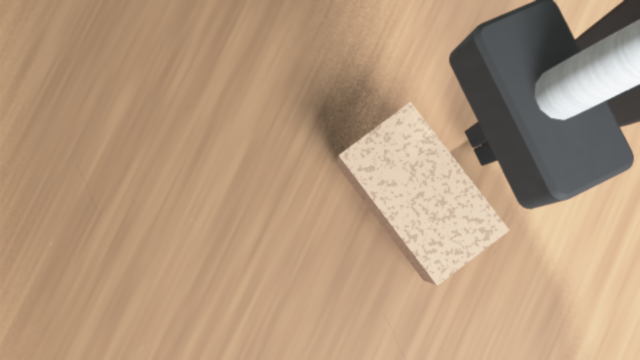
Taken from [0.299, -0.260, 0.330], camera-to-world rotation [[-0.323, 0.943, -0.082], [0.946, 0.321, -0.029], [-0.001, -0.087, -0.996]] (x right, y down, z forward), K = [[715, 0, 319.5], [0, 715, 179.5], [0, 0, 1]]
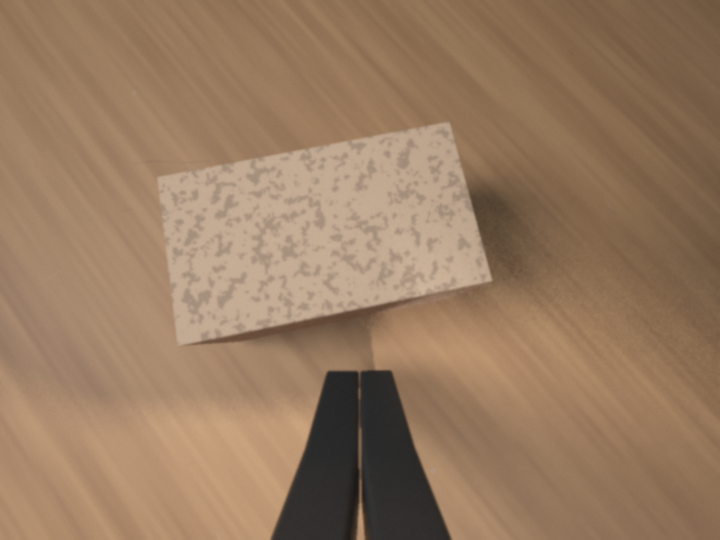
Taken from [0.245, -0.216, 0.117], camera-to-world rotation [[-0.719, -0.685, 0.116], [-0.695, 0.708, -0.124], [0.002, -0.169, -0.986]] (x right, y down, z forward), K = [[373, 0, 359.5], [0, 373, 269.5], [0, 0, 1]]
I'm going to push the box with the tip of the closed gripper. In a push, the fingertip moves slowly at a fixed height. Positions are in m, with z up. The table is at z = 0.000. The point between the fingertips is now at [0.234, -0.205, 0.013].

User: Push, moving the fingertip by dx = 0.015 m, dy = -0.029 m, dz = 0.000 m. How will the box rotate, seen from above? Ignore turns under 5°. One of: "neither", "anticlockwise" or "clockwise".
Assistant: anticlockwise

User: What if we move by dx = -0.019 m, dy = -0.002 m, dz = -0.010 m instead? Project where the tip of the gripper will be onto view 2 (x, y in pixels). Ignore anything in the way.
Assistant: [412, 432]

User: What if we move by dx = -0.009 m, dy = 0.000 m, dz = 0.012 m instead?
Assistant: [387, 430]

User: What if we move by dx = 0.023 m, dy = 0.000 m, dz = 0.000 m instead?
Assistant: [300, 335]

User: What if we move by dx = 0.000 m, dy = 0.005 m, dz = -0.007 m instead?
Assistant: [346, 405]

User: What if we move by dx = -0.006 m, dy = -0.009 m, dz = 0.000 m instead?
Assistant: [398, 384]
